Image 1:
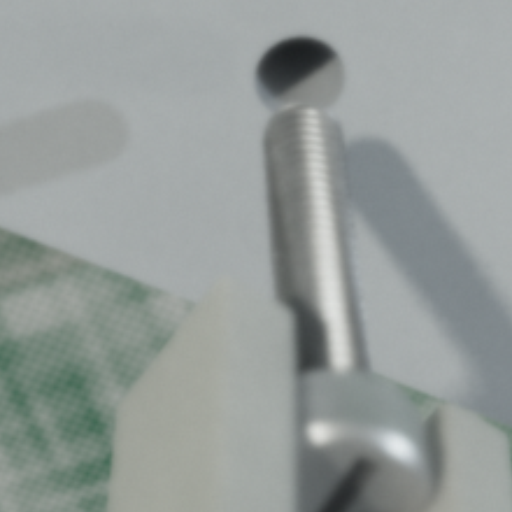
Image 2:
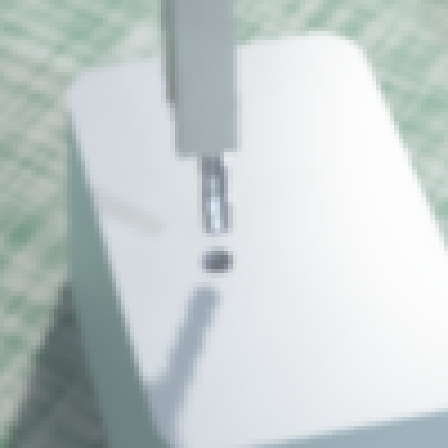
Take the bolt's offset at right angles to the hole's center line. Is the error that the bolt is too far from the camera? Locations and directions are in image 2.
Yes

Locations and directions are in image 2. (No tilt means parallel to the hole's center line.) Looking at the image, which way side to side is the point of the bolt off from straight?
Right

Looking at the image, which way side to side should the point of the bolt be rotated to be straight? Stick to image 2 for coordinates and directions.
Left

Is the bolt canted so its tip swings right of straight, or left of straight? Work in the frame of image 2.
Right
